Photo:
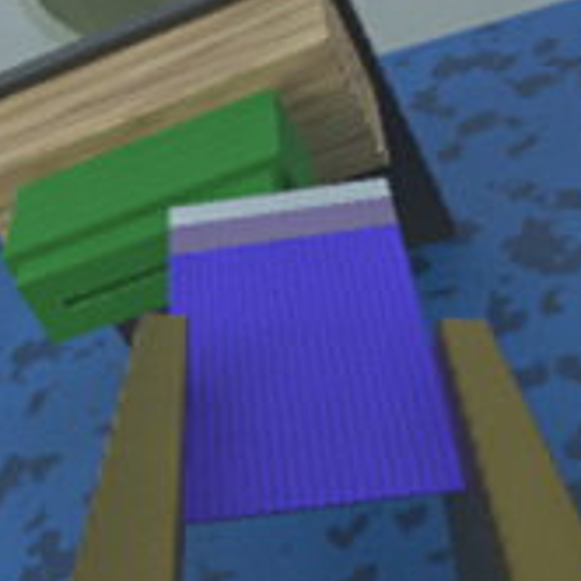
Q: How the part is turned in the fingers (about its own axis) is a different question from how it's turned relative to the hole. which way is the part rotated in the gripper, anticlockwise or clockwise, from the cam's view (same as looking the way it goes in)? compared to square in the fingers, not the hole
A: anticlockwise
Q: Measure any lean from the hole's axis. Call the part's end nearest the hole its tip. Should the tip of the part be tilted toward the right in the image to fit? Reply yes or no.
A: yes
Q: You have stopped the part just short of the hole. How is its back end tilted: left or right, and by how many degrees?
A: Right, 2°
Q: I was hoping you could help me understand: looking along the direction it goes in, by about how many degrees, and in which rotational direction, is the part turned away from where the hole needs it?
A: 17° clockwise
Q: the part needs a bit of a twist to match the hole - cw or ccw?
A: ccw
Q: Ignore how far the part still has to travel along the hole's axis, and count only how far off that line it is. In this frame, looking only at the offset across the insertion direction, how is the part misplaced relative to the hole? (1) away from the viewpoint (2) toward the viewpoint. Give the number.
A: 2
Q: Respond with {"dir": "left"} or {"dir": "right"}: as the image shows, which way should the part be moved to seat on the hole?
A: {"dir": "left"}
